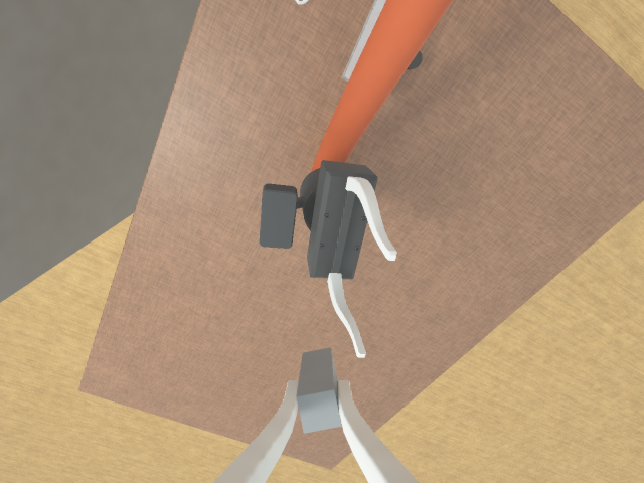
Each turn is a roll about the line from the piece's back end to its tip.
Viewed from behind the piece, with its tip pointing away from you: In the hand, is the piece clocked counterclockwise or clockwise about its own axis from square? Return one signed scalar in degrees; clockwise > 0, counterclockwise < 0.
-11
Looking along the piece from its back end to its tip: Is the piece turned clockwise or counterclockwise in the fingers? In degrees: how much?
Counterclockwise, 11°
